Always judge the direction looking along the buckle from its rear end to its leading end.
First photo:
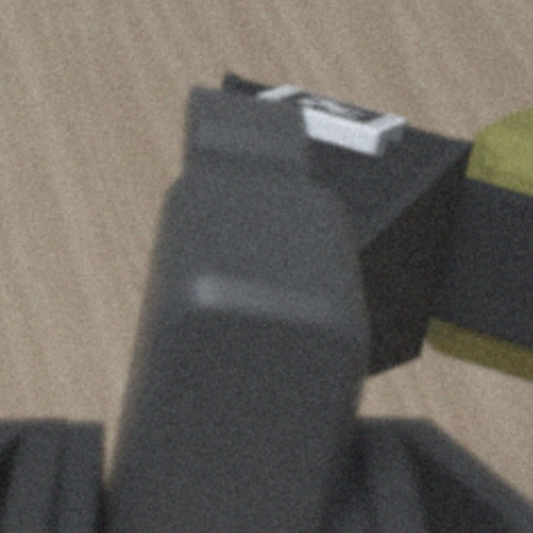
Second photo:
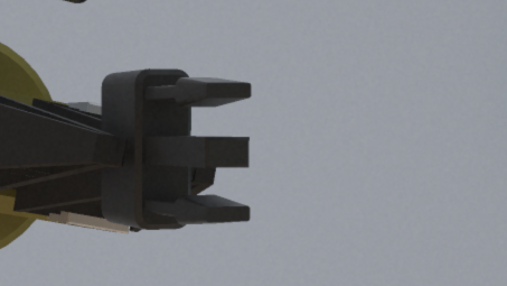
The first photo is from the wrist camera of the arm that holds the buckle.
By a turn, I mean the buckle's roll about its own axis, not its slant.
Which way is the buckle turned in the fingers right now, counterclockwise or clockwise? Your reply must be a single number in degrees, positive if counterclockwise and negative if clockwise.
-11
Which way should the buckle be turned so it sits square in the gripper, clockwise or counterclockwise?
Counterclockwise
